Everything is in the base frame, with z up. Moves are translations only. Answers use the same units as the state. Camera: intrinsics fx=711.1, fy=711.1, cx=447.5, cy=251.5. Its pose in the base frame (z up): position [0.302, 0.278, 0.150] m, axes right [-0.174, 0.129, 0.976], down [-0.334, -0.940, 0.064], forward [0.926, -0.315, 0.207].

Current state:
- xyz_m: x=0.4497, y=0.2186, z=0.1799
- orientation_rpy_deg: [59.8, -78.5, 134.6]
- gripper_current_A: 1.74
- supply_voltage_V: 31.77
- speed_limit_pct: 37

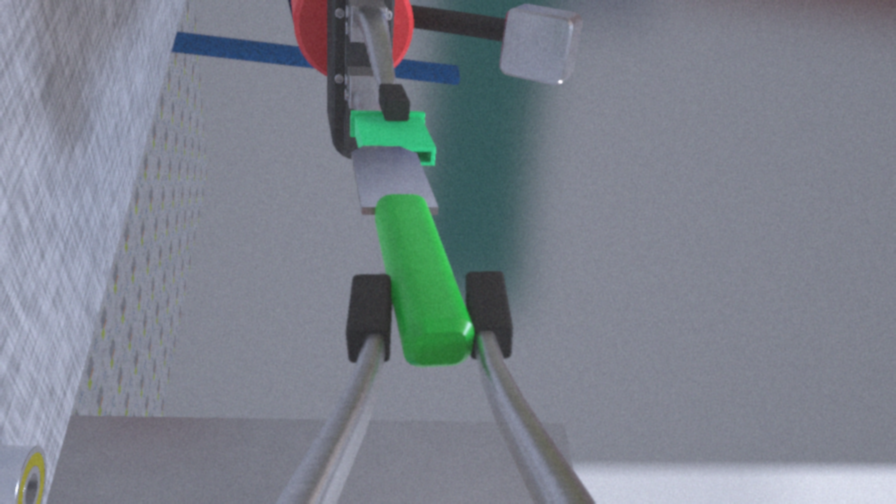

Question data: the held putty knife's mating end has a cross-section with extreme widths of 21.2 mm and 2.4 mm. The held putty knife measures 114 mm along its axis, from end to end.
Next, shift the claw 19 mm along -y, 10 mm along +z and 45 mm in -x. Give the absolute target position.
x=0.4047, y=0.1996, z=0.1899
